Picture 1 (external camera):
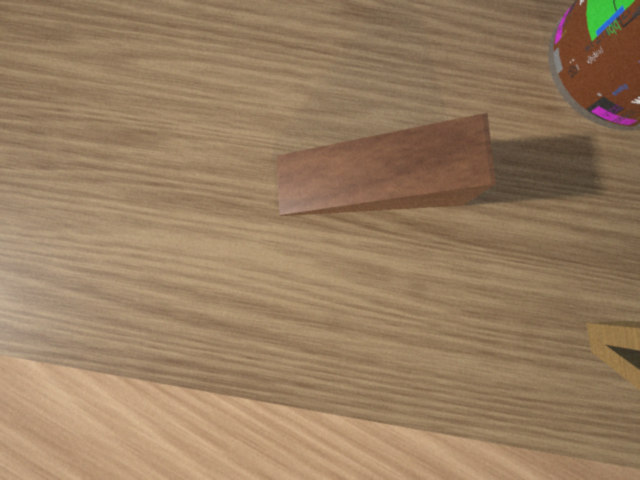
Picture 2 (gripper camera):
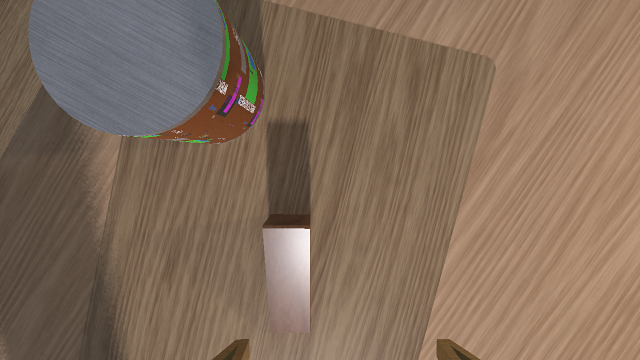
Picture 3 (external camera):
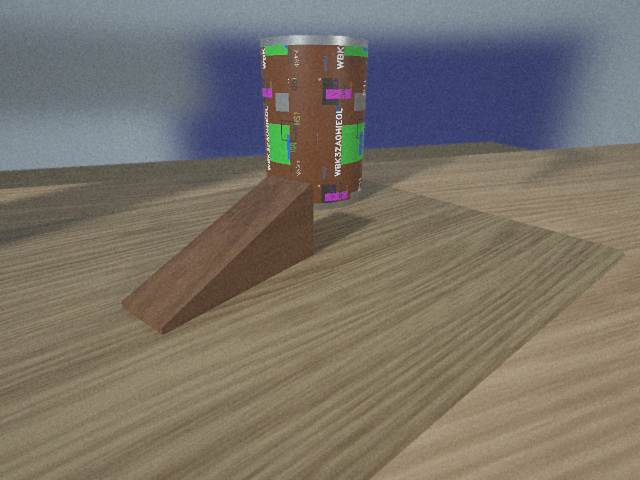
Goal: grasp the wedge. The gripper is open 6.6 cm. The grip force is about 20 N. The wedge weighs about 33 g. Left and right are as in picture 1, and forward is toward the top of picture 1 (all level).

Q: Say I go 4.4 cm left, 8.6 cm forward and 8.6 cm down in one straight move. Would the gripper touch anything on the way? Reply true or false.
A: false
